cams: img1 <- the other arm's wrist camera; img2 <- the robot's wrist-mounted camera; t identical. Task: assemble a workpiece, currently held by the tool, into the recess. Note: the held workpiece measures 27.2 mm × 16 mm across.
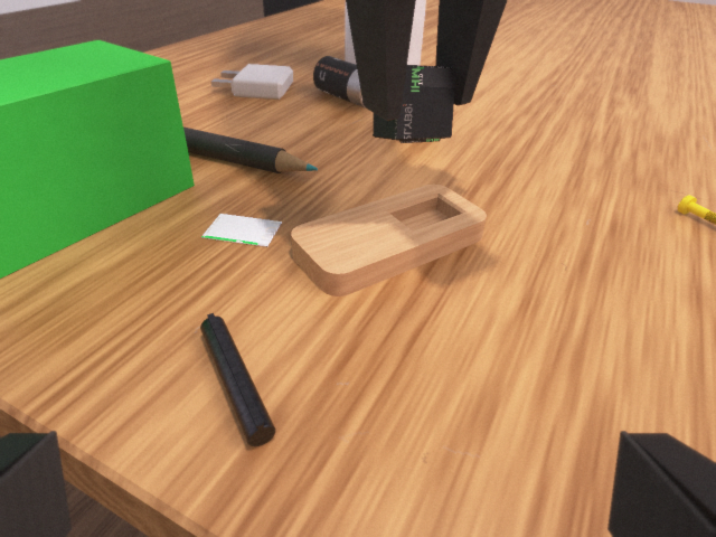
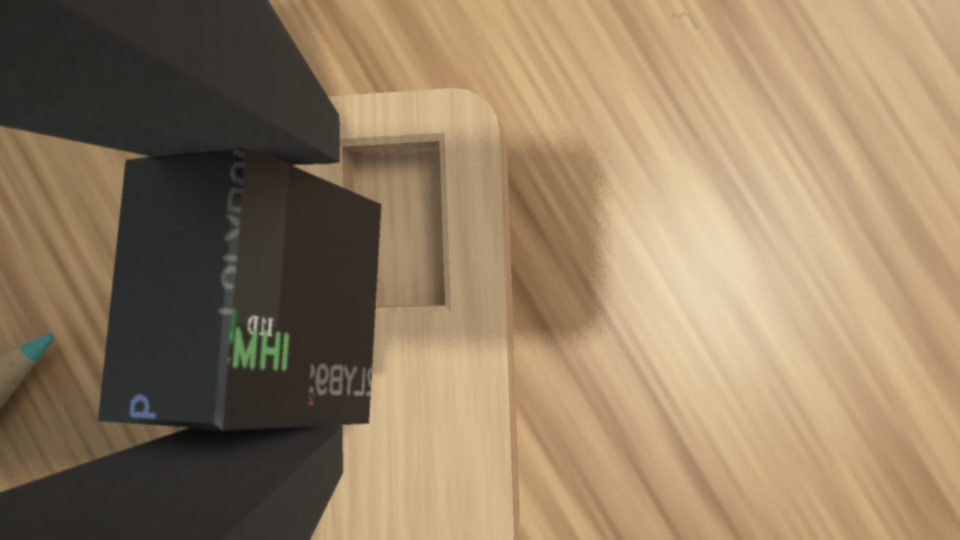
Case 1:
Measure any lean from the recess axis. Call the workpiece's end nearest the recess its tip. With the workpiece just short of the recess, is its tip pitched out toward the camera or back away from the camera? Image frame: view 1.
Out toward the camera
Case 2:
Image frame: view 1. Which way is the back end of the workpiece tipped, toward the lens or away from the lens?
Away from the lens
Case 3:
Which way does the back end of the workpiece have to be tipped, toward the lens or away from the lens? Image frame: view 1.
Toward the lens
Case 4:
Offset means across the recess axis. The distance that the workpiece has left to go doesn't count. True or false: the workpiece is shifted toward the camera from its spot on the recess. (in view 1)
True
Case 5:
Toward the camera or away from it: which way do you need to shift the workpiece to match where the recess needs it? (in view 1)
Away
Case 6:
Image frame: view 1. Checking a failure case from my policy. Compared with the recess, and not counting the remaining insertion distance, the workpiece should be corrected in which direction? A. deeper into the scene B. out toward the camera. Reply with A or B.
A
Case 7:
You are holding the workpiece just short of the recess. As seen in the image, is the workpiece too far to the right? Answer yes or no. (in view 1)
No
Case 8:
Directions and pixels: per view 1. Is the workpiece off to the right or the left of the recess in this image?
The left
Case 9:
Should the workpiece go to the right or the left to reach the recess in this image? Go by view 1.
The right
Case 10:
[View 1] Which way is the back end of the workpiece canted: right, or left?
It's canted left.
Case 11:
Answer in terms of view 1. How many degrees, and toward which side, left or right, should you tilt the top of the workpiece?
3 degrees, right
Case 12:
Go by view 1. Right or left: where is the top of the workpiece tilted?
left
